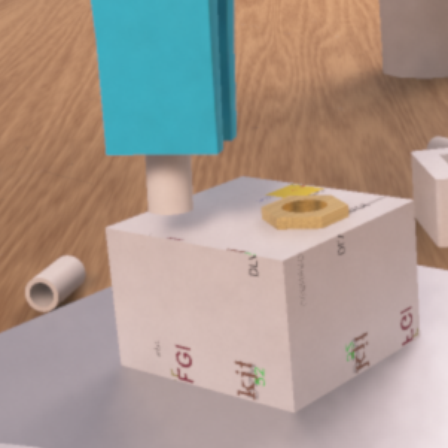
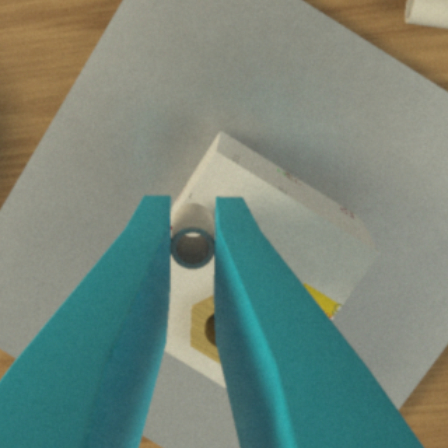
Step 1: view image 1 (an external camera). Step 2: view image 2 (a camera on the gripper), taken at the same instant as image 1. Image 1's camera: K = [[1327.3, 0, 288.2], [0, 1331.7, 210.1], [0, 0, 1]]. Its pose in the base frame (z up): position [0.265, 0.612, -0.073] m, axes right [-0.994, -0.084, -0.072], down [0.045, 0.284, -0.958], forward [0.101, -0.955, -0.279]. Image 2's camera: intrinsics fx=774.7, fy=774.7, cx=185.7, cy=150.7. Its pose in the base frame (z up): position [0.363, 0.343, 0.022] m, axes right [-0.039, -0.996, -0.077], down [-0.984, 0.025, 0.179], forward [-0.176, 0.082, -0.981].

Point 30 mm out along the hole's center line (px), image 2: (220, 391)
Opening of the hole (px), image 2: (224, 329)
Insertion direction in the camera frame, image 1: [0.07, 0.96, 0.28]
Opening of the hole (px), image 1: (304, 205)
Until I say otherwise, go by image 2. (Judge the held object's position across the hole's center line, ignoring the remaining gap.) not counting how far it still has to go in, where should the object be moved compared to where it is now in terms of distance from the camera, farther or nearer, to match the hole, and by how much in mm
farther, 25.3 mm
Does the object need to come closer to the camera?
No.
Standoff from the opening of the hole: 2.3 mm
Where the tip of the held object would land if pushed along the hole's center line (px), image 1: (172, 220)
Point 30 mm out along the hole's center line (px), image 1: (294, 61)
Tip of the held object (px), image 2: (192, 222)
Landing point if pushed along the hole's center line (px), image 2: (193, 219)
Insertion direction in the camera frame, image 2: [0.08, -0.18, 0.98]
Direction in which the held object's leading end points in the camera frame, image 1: [0.03, 0.97, 0.22]
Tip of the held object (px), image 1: (170, 209)
